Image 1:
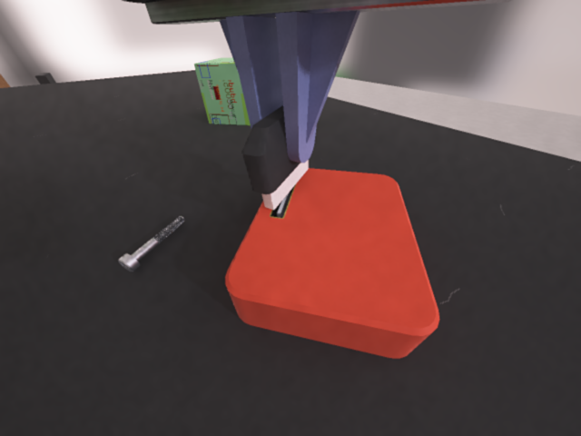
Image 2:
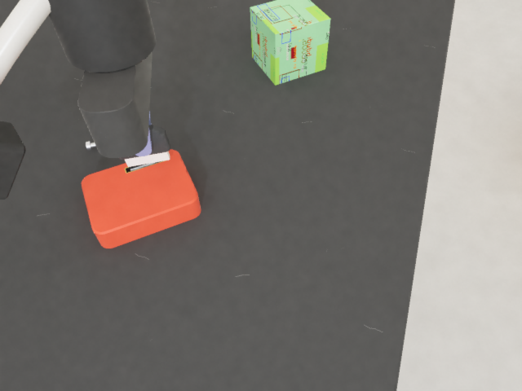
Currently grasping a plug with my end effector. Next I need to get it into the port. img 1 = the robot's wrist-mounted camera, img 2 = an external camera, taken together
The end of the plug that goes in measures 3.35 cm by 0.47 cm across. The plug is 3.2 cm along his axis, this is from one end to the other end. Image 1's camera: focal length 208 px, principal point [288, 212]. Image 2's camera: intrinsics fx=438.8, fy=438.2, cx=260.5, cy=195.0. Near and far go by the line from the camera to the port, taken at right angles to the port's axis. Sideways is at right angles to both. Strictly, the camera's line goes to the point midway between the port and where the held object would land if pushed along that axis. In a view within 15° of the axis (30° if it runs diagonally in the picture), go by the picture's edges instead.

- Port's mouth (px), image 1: [285, 193]
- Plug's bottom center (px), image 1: [288, 186]
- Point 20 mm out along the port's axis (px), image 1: [284, 152]
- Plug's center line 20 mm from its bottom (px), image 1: [283, 145]
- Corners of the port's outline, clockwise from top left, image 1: [288, 174], [298, 175], [282, 218], [270, 216]
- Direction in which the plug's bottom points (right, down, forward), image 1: [0.11, 0.72, 0.68]
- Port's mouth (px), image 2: [146, 163]
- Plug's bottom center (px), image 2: [149, 161]
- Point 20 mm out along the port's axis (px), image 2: [140, 145]
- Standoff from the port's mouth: 3 mm
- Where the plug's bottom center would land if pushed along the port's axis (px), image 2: [149, 163]
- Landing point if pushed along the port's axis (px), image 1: [288, 190]
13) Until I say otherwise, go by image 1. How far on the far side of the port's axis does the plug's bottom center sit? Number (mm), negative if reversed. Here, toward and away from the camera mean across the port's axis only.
2
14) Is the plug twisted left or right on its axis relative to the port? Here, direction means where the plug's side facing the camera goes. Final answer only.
Left
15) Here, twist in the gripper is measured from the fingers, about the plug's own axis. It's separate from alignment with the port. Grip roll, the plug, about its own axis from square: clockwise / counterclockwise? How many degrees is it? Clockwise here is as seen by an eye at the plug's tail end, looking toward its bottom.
0 deg
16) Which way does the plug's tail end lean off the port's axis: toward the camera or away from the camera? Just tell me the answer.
Toward
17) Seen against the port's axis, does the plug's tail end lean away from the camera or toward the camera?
Toward
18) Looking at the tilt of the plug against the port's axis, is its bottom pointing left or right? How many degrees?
5 deg right
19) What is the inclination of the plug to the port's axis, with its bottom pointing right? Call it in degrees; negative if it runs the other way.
5
